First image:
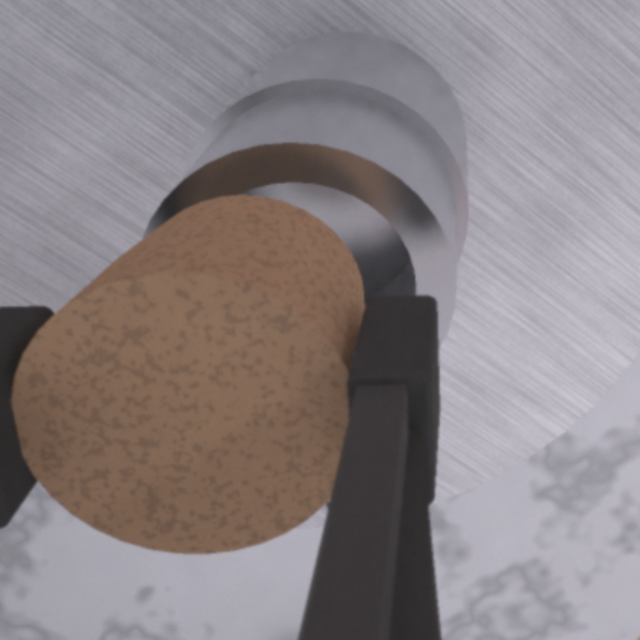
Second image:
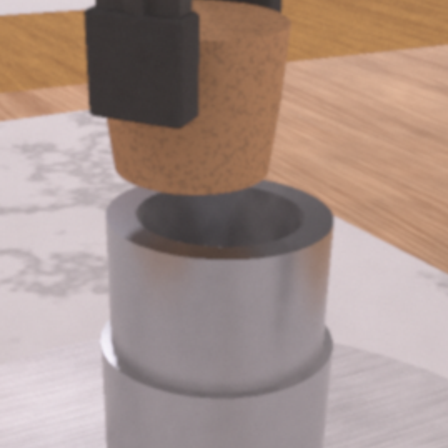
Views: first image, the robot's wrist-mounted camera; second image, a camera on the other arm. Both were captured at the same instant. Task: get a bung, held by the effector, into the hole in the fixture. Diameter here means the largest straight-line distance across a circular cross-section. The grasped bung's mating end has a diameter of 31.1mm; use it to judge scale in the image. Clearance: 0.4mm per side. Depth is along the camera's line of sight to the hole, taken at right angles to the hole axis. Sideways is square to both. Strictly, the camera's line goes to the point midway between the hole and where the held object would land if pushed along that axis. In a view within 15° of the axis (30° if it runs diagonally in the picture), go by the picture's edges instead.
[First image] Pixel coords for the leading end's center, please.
(251, 297)
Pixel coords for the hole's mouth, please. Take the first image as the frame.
(300, 289)
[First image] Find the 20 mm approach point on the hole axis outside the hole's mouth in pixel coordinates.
(271, 369)
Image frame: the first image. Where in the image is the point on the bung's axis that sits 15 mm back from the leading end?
(219, 362)
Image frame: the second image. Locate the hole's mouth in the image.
(220, 213)
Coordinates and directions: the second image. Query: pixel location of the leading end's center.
(192, 166)
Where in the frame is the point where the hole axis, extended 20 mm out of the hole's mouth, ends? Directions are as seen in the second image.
(222, 107)
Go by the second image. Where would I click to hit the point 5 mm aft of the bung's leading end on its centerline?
(192, 139)
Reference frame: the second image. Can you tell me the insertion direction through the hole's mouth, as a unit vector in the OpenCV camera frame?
[-0.04, 0.85, 0.52]
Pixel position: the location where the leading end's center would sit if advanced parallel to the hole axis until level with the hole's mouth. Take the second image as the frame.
(191, 217)
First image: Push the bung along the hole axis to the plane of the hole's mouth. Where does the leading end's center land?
(267, 263)
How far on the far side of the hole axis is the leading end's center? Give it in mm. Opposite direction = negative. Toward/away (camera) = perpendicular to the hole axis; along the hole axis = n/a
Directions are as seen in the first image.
-2.2
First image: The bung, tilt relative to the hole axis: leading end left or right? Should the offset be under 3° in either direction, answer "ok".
ok
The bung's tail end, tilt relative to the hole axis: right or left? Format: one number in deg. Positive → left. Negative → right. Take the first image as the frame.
1
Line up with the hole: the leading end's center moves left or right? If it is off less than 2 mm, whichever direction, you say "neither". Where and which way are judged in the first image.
right
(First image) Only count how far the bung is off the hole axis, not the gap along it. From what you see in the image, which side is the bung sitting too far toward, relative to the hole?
The left
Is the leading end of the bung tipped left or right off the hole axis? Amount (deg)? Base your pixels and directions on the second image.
0°
